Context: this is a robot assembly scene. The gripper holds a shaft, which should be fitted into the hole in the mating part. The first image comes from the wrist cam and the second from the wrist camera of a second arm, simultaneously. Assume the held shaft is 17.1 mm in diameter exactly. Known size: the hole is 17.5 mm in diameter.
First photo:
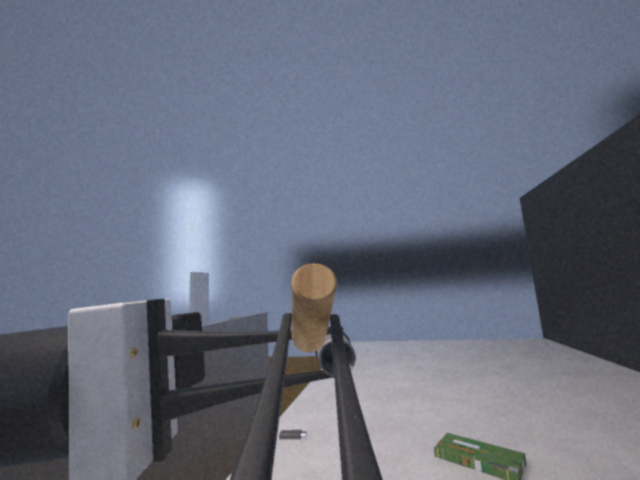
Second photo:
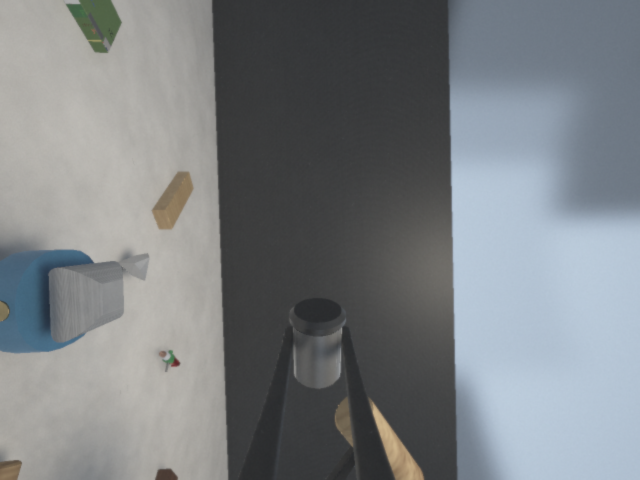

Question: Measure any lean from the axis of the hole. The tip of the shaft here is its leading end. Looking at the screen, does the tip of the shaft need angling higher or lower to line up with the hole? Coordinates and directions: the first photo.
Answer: Higher
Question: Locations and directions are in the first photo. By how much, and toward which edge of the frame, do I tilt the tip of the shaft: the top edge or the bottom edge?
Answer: 31° toward the top edge
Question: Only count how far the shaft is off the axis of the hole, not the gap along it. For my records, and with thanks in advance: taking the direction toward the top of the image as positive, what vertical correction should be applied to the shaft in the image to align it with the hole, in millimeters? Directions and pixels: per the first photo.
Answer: -12.5 mm
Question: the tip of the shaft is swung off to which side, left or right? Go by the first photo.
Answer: left
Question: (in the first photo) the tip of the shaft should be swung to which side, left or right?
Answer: right
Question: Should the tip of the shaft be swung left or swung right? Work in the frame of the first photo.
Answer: It should be swung right.
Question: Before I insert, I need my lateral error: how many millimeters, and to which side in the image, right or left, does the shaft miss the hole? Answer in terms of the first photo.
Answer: 15.4 mm, left
